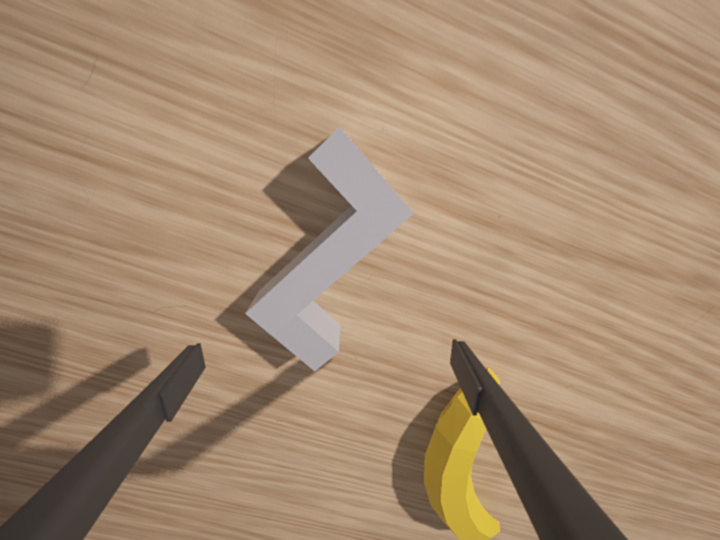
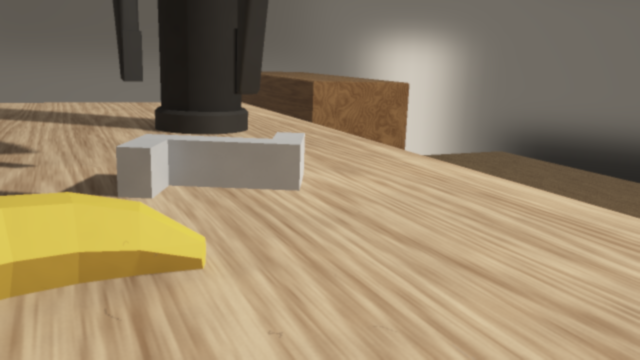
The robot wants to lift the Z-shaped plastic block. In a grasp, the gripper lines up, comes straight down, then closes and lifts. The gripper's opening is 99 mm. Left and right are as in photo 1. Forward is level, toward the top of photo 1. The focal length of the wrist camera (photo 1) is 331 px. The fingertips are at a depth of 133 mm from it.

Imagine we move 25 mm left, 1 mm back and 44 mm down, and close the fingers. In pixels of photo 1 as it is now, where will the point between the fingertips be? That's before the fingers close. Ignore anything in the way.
(285, 304)

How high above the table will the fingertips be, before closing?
11 mm

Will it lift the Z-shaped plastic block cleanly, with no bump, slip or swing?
Yes.

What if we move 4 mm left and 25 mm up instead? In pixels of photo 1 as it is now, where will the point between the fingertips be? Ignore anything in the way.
(310, 398)

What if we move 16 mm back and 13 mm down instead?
(331, 365)

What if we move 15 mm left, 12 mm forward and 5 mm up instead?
(287, 334)

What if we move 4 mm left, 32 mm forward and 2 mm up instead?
(315, 282)

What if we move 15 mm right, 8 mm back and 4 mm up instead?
(366, 374)

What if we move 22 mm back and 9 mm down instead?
(331, 382)

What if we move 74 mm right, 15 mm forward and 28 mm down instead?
(488, 288)
